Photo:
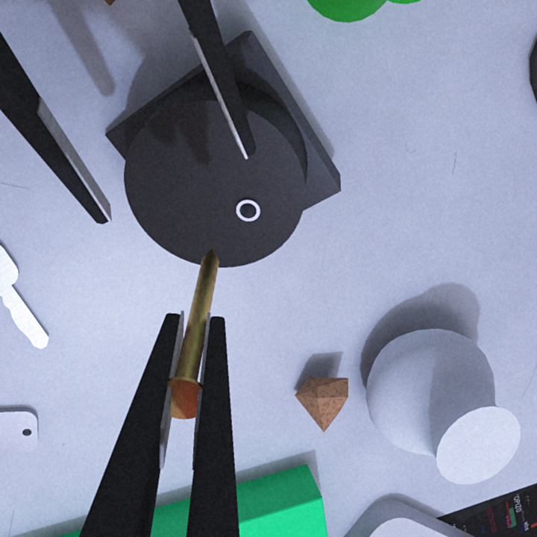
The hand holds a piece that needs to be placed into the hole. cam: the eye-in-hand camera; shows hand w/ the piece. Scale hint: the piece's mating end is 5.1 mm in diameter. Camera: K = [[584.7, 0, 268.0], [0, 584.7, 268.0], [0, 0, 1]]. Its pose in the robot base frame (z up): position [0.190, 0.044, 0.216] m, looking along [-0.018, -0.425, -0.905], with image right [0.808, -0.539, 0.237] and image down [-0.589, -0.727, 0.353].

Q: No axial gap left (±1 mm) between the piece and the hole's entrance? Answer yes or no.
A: no
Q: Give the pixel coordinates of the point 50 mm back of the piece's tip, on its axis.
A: [191, 352]
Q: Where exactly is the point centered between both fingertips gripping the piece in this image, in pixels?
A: [195, 329]
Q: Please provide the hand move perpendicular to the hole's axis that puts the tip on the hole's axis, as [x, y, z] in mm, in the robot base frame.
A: [2.3, -8.3, 0.9]
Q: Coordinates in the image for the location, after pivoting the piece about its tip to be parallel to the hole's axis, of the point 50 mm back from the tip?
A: [178, 358]
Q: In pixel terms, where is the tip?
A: [213, 248]
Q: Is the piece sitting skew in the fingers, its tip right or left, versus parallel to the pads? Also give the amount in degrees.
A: right, 2 deg
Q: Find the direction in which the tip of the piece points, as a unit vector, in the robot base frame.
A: [0.30, 0.00, -0.95]
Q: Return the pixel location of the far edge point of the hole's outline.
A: [245, 218]
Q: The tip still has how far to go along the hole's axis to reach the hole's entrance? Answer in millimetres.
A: 36.5 mm
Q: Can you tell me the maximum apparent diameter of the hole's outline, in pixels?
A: 17 px
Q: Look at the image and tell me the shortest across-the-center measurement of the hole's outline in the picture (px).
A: 15 px
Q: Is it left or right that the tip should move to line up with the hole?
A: right
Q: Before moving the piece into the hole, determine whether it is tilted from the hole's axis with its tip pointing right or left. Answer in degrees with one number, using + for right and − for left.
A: -3
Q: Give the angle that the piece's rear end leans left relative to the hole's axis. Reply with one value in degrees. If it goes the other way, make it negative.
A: -3
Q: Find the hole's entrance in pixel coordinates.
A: [248, 210]
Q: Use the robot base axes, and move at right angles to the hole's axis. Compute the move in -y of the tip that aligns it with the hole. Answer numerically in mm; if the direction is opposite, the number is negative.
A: 8.3
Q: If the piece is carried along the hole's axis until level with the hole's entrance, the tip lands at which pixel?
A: [229, 196]
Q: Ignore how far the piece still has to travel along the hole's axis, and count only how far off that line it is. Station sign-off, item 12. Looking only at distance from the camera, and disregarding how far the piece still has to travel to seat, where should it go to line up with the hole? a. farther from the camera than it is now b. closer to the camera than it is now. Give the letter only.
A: a
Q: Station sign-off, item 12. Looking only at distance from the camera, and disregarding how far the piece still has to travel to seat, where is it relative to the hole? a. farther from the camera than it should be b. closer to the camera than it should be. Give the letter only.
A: b
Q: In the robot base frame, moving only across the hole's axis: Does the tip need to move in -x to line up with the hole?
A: no
